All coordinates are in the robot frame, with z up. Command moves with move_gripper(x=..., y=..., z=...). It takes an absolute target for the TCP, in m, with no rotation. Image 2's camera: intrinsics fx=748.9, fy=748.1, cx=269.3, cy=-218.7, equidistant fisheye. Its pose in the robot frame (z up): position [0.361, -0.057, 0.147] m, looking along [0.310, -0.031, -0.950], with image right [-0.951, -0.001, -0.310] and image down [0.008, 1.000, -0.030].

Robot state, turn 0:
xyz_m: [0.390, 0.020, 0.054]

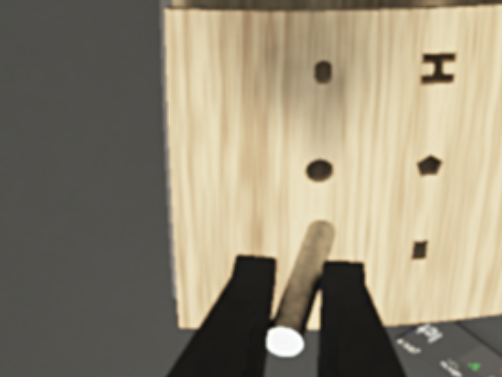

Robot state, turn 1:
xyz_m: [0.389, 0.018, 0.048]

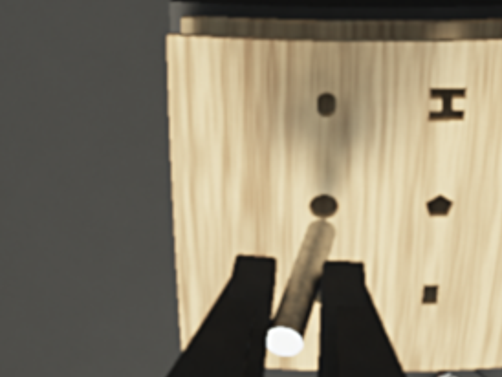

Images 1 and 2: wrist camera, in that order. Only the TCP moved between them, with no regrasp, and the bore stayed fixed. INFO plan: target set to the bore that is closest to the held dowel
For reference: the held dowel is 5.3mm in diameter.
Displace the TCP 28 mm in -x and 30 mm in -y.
move_gripper(x=0.361, y=-0.012, z=0.048)
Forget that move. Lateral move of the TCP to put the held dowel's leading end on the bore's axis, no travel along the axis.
move_gripper(x=0.389, y=0.017, z=0.048)
